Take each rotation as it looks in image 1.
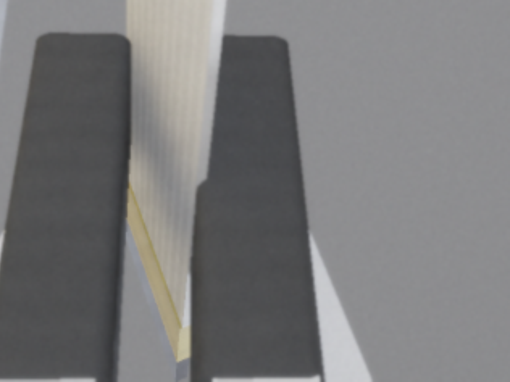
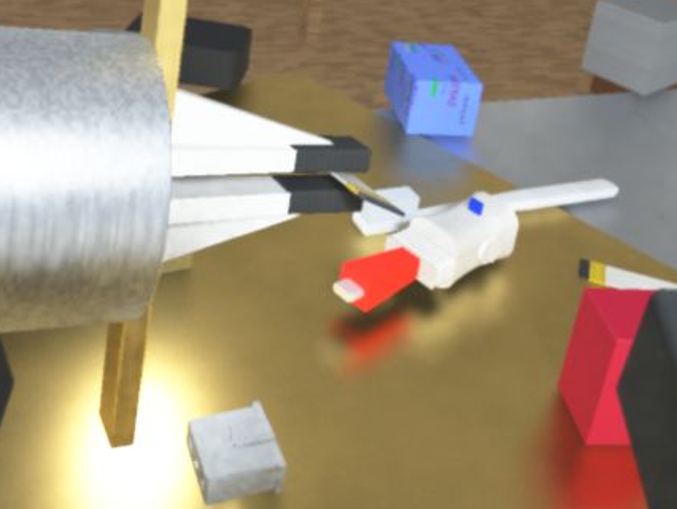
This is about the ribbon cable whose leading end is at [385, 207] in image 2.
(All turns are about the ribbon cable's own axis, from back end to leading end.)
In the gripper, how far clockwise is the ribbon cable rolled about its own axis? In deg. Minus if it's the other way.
-21.6
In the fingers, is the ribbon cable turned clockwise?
no
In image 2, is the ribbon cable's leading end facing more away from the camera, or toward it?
toward
